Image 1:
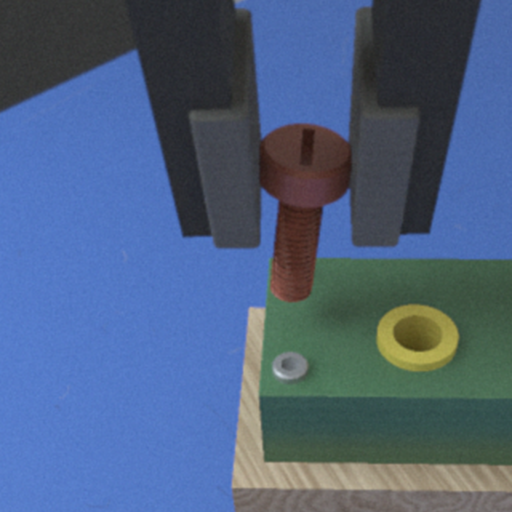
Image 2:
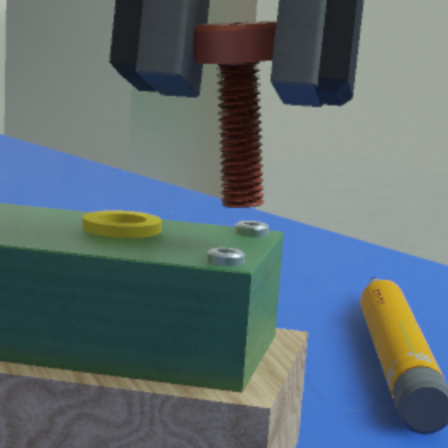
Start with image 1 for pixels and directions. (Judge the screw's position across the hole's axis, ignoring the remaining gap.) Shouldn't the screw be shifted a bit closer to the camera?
Yes
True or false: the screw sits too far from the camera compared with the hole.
True
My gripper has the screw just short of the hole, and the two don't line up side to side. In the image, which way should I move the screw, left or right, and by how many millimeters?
Right, 24 mm
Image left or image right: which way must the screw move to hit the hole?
Image right
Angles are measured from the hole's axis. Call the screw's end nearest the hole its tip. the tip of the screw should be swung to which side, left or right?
right
